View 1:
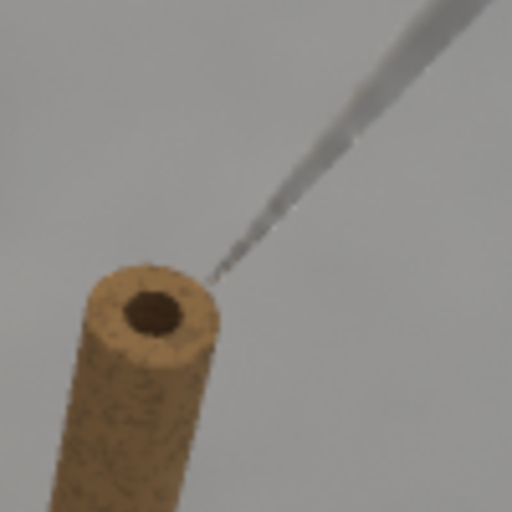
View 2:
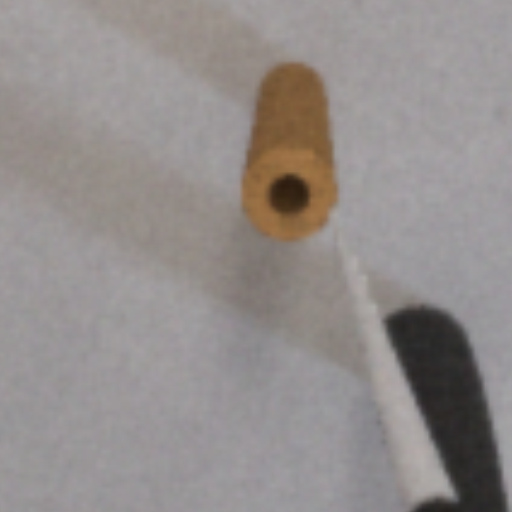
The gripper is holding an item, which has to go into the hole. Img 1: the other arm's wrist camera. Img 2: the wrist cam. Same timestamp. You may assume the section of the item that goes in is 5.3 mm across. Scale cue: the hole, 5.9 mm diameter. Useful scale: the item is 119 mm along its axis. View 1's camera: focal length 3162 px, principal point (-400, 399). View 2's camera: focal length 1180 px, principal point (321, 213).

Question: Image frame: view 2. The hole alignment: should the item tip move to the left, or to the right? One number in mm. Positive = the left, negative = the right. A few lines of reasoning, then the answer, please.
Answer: Tip at (331, 212), hole at (289, 195)
Gap along the axis ≈ 2.8 mm
Pushed straight in, it lands at (330, 206)
Its miss has a component of 41.2 px to the right
Scale that way ≈ 7.36 px/mm
Offset = 41.2 / 7.36 = 5.6 mm
Answer: 5.6
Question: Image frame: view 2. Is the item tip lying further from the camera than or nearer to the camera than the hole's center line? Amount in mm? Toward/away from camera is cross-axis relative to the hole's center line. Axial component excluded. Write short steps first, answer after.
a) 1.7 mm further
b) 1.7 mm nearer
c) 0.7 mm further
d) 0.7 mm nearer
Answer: View 2: tip at (331, 212), hole at (289, 195)
View 1: tip at (211, 281), hole at (153, 313)
Let g be the gap along the axis, d the offset away from view 2's camera, and s the offset to the right in view 2
s ≈ 5.6 mm
In view 2 it looks 2.1 mm out along the axis: 0.27 g + 0.96 d - 0.06 s = 2.1
In view 1 it looks 4.3 mm out along the axis: 0.64 g - 0.49 d + 0.59 s = 4.3
Solving: g = 2.9 mm, d = 1.7 mm
Answer: a
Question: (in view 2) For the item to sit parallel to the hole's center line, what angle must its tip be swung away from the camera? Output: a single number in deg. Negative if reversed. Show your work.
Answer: If it were straight, the item would be seen about 17° from end-on
It's seen about 34° from end-on
Its tail end leans 34 - 17 = 17° further from the camera, so its tip points nearer to the camera
Answer: 17
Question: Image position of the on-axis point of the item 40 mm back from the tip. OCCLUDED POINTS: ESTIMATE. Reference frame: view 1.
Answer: (410, 52)
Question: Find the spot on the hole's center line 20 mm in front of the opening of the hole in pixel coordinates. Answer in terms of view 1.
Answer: (181, 179)
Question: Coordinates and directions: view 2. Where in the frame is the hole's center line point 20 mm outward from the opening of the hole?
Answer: (287, 240)
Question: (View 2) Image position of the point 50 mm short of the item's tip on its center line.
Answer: (421, 479)
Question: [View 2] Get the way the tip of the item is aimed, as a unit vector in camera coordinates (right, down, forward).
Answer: [-0.17, -0.53, 0.83]
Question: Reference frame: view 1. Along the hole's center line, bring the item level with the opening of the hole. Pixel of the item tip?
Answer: (207, 299)
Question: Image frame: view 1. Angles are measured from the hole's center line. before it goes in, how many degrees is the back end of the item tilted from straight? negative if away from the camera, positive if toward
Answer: +3°
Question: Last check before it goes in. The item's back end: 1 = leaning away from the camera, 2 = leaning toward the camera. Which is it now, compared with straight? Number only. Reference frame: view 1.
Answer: 2
